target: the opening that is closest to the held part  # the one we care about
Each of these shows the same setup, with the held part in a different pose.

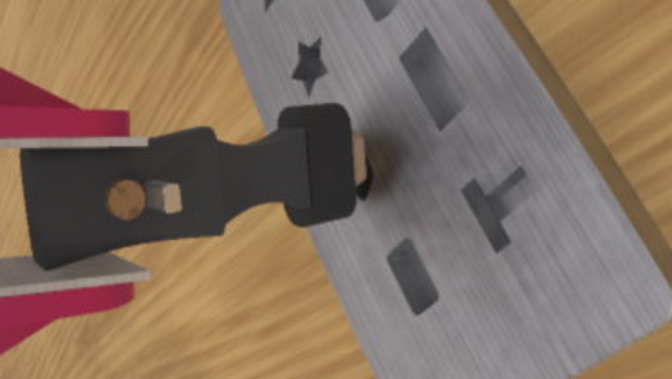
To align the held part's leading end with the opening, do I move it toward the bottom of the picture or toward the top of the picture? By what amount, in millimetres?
1.2 mm down
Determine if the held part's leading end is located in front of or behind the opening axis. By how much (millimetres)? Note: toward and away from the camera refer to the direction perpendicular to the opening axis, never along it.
1.8 mm in front
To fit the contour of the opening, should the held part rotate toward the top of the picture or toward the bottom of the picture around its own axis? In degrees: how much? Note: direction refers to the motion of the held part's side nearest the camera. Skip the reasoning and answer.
38 deg up
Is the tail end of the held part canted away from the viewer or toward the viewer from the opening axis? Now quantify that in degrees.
2 deg away
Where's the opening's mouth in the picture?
(355,163)

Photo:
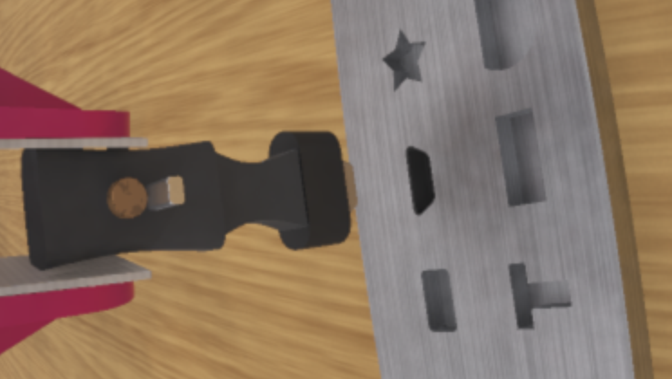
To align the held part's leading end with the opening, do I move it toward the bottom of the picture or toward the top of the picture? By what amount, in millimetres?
0.5 mm up
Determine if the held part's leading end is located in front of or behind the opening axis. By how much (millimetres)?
5.9 mm behind
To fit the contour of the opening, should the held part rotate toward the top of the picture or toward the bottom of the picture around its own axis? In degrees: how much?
0 deg
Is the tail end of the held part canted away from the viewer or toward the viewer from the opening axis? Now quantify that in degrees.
2 deg toward
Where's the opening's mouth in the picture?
(420,179)

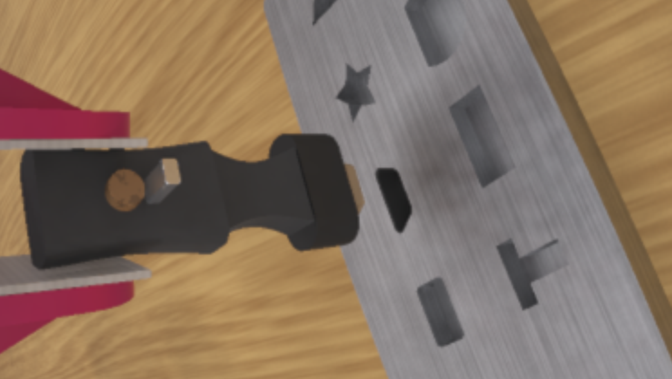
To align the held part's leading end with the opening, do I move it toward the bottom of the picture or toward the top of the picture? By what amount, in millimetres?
2.5 mm down
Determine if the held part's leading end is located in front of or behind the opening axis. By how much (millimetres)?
0.9 mm behind
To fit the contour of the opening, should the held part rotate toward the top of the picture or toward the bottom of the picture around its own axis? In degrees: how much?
4 deg up
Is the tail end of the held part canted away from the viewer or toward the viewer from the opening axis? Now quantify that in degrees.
0 deg
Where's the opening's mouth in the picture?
(394,196)

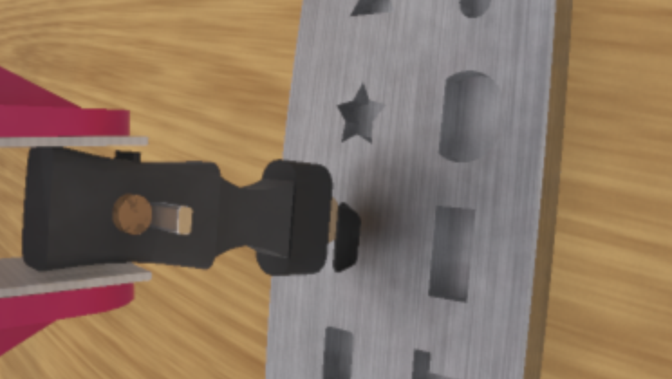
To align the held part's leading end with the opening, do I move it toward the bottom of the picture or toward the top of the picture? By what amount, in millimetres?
4.1 mm down
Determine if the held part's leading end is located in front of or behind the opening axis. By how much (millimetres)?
1.9 mm behind
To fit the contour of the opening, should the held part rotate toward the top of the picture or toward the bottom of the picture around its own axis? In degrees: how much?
0 deg
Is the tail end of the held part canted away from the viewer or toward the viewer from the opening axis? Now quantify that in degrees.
0 deg
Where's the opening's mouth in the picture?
(347,238)
